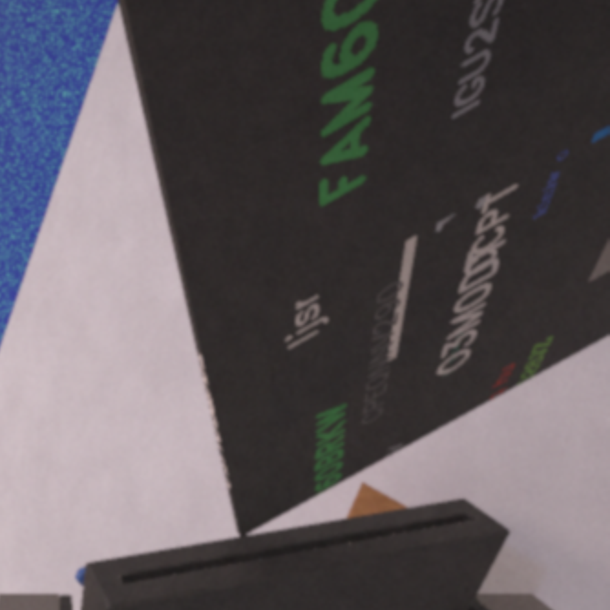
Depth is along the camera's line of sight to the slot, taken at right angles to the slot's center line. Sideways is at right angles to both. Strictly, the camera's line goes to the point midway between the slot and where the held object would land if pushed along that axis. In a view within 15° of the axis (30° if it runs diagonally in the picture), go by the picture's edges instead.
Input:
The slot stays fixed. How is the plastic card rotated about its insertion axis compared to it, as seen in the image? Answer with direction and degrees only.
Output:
counterclockwise 2 degrees

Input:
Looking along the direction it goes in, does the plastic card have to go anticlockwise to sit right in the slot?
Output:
No

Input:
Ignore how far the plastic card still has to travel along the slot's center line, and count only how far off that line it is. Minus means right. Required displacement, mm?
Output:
7.8 mm

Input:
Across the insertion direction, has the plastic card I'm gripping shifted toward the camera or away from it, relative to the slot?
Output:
It has shifted away from the camera.

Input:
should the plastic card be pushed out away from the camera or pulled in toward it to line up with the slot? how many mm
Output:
pulled in toward the camera, 12.5 mm

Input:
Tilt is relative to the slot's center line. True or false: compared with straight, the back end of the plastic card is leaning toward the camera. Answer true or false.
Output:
true

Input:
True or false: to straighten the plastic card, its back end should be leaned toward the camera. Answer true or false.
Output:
false

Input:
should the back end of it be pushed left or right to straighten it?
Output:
right

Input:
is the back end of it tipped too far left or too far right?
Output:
left
